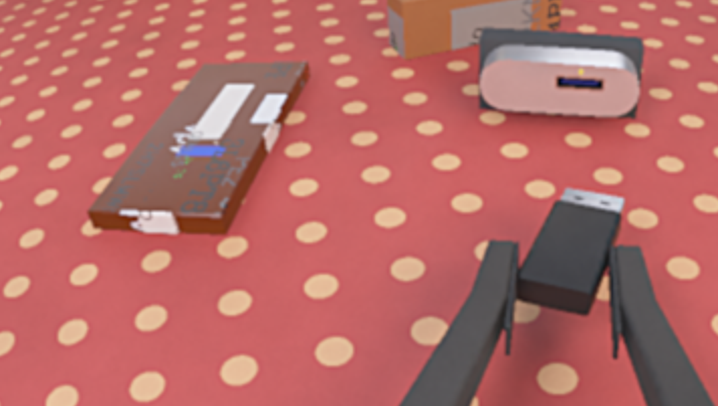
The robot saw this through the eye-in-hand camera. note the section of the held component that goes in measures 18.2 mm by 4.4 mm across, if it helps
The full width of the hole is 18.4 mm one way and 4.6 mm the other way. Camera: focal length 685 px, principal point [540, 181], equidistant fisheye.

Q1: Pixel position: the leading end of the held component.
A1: [594, 199]

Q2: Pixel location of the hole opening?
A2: [579, 83]

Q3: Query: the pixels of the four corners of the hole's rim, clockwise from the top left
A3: [557, 76], [603, 79], [602, 90], [556, 87]

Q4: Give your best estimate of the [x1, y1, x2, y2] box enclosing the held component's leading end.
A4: [565, 187, 625, 210]

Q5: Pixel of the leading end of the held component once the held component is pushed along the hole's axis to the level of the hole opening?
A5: [590, 82]

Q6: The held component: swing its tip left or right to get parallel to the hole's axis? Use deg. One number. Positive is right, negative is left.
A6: -14.5

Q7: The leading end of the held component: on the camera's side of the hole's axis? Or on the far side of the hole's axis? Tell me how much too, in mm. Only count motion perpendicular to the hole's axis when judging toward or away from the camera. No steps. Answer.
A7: 0 mm

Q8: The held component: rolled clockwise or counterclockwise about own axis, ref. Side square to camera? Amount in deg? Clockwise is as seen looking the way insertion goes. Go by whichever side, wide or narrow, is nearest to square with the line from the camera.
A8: counterclockwise, 15.5°

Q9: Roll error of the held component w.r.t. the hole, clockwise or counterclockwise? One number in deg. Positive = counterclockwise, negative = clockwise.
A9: 1.6
